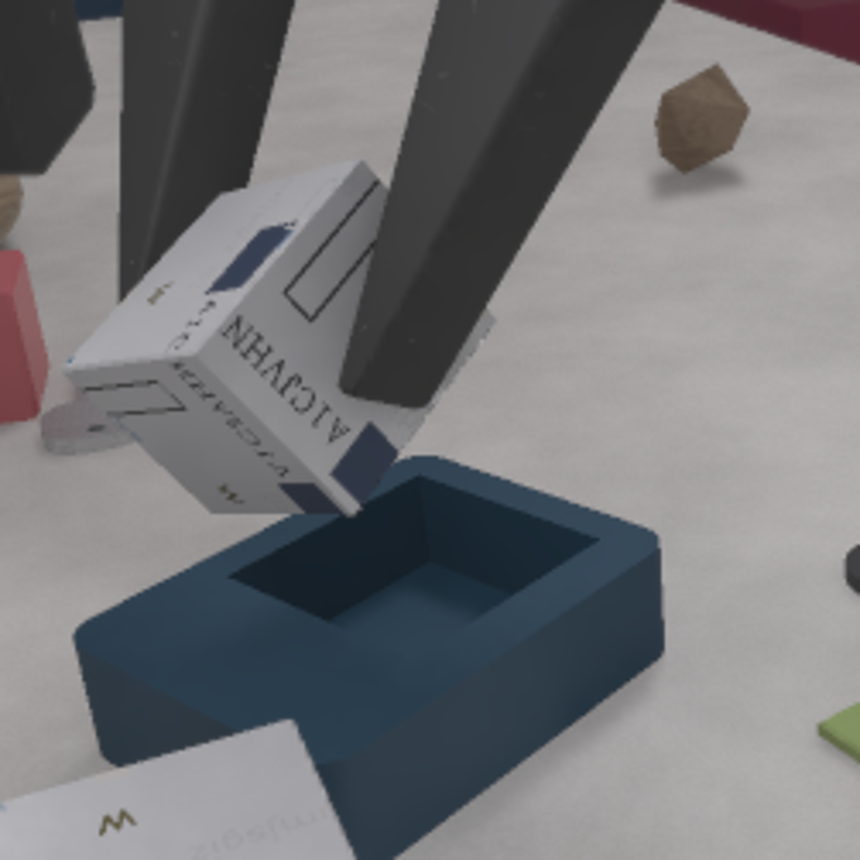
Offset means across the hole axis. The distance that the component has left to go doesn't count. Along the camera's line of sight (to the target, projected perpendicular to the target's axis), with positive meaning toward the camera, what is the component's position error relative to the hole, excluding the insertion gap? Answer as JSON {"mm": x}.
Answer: {"mm": 15}
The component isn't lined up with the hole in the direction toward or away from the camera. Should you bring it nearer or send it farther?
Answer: Farther
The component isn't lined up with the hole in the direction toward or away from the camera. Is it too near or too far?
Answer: Too near
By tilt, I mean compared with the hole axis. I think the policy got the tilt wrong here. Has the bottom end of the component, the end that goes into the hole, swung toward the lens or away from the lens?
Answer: away
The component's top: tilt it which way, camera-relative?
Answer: Away from the camera.
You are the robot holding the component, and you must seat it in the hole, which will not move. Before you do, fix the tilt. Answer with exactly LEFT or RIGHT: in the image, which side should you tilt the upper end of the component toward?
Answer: RIGHT
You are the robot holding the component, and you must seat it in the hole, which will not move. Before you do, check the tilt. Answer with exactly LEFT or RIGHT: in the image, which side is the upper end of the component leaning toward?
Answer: LEFT
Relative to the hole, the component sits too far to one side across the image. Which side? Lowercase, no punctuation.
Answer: left
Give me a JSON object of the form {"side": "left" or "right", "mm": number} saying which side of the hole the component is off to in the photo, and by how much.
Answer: {"side": "left", "mm": 7}
